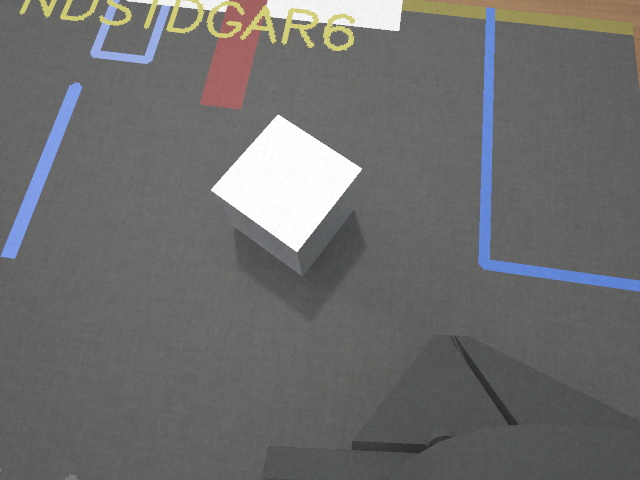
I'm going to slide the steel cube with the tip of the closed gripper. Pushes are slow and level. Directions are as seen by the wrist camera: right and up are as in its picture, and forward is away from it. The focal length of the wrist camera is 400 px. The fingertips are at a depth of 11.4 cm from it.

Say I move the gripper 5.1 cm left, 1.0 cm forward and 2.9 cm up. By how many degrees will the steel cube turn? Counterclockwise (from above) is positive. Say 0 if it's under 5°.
-38

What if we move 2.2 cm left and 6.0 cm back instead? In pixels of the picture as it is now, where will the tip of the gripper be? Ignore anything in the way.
[428, 465]
